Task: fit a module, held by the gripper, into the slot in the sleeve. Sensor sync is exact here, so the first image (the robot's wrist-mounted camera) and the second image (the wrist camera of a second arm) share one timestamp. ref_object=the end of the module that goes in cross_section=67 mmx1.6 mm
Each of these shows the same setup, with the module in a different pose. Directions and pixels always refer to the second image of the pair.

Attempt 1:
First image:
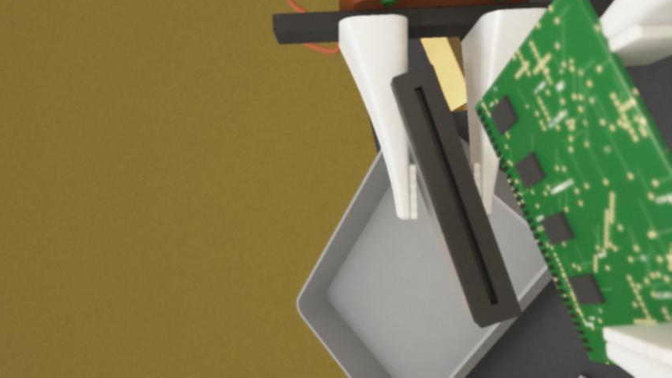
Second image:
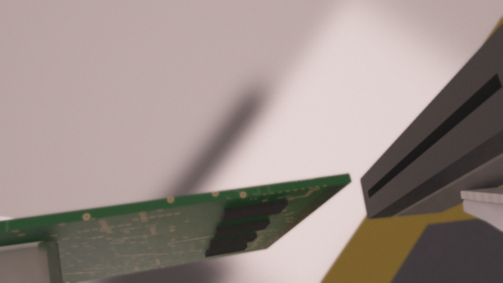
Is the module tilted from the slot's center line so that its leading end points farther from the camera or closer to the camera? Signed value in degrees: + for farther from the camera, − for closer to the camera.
11
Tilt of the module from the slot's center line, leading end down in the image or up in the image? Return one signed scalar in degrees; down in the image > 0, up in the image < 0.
-3
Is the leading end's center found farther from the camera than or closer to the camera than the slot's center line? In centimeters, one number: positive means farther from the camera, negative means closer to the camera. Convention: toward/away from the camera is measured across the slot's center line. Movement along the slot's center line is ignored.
0.95
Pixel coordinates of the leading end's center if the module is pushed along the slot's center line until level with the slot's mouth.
(401, 213)

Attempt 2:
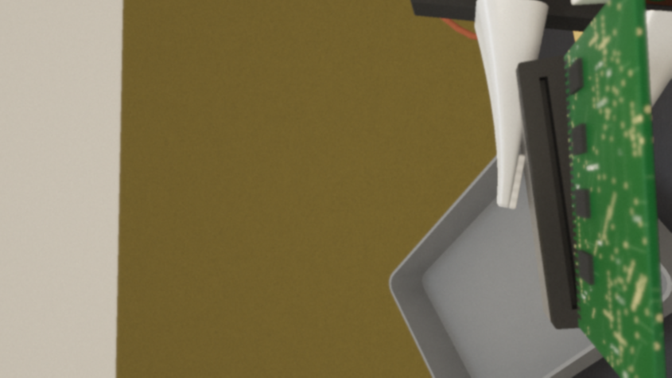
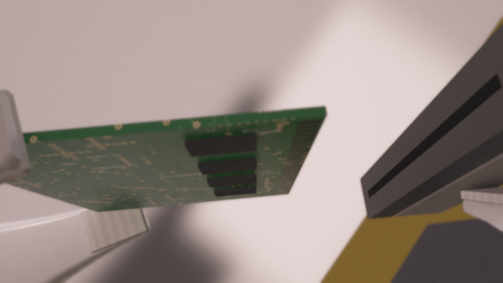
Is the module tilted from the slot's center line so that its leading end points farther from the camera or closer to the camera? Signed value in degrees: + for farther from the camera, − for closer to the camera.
-1
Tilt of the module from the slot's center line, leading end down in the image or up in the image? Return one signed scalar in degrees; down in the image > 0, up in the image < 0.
0
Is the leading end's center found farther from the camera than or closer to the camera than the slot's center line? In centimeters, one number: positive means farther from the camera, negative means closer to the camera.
0.01
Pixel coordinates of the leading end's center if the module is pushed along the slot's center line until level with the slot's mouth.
(410, 156)

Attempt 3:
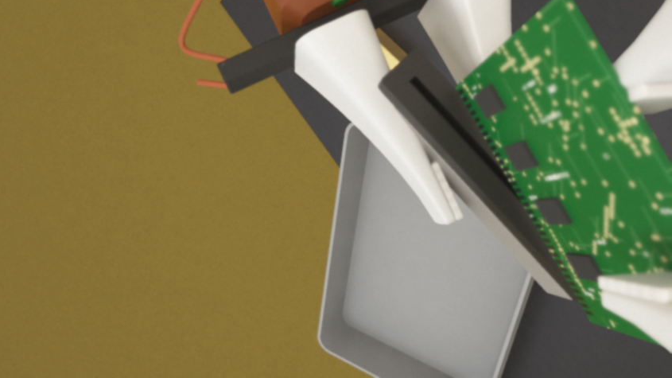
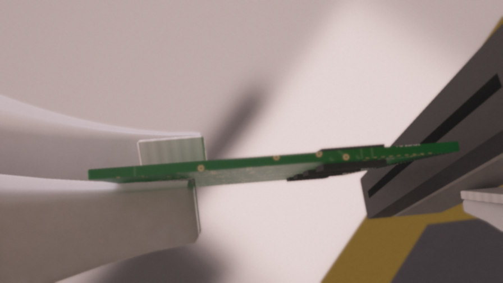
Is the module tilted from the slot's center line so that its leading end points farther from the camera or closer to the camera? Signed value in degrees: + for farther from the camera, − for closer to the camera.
1
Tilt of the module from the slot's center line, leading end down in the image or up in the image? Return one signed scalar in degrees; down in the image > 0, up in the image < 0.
0
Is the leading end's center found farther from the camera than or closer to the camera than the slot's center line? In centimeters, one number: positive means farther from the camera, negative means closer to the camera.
0.79
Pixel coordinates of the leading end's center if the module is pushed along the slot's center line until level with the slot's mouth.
(396, 162)

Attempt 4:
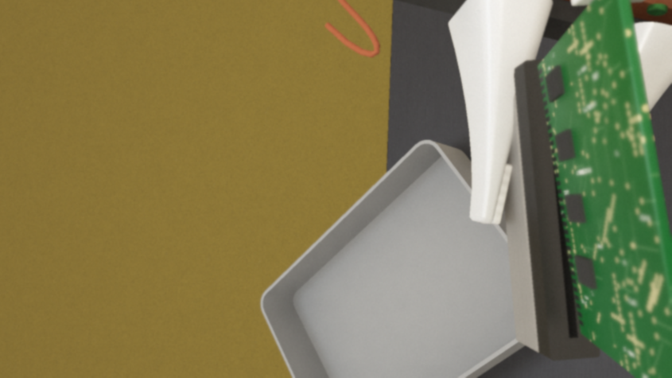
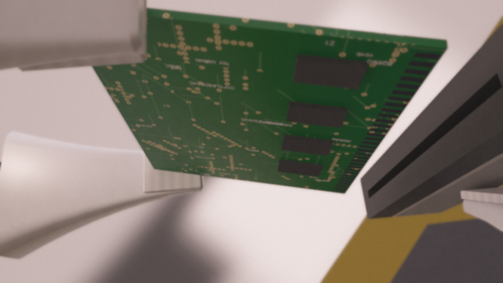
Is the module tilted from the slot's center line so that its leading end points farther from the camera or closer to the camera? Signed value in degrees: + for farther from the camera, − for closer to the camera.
-5
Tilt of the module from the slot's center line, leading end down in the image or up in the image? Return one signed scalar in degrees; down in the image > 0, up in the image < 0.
12
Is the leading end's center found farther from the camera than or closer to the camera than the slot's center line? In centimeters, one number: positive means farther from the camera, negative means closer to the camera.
-0.14
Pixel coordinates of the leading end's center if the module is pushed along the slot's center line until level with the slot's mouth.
(411, 141)

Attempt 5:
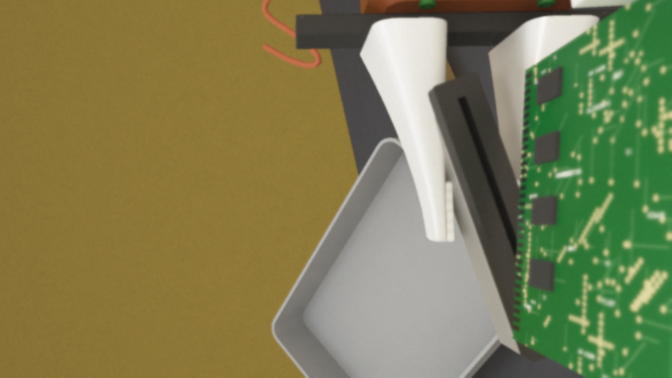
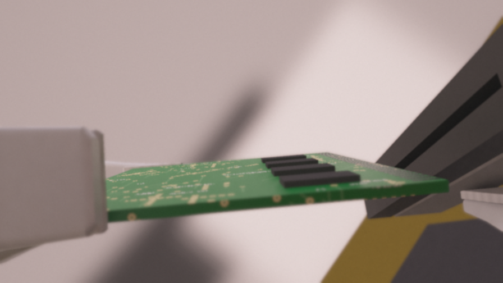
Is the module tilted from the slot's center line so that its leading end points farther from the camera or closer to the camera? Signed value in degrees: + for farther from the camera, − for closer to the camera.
0
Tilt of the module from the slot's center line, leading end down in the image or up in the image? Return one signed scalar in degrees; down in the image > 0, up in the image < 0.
0
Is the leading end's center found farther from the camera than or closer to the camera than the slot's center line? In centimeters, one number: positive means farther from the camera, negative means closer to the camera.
-0.31
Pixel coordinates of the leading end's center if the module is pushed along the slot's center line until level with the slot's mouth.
(416, 159)
